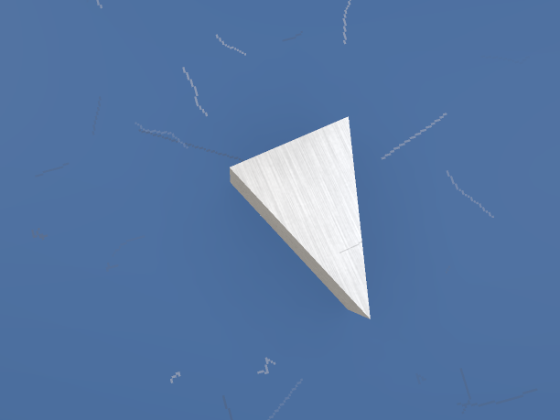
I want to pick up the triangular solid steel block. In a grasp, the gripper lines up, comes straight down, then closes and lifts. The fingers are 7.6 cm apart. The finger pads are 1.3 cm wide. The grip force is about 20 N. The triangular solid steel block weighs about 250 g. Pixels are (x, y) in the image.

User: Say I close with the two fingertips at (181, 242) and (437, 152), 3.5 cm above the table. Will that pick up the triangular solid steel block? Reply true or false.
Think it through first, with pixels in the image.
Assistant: Way in: clear.
Between the pads: nothing. They close 0.3 cm short of it.
Answer: false
